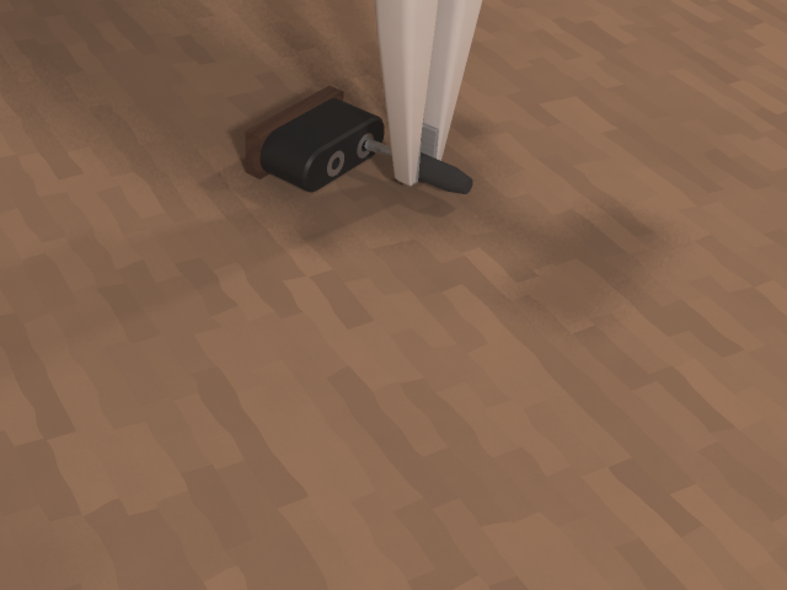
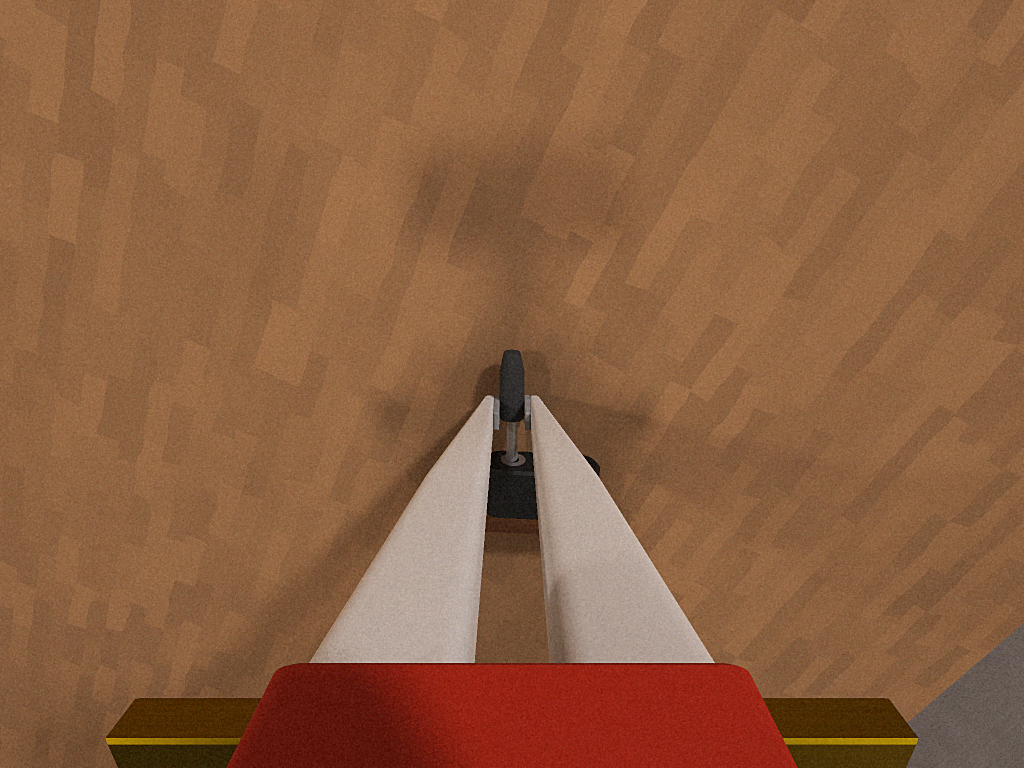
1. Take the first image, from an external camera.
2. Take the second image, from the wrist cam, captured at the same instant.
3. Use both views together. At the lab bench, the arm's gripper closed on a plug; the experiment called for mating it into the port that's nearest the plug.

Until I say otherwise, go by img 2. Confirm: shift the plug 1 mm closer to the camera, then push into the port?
No. That move goes the wrong way. Tilt the plug's rear end 2° right, pivoting on its tip. Move the plug 1 mm farther from the camera. Then slide it straight in.
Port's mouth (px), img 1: (365, 145)
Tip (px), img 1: (366, 143)
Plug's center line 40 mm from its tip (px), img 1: (461, 183)
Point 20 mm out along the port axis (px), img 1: (410, 165)
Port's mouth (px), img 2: (513, 459)
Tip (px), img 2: (512, 460)
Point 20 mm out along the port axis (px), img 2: (515, 412)
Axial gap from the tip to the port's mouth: 0 mm
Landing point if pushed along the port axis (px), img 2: (511, 460)
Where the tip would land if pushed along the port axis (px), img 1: (366, 142)
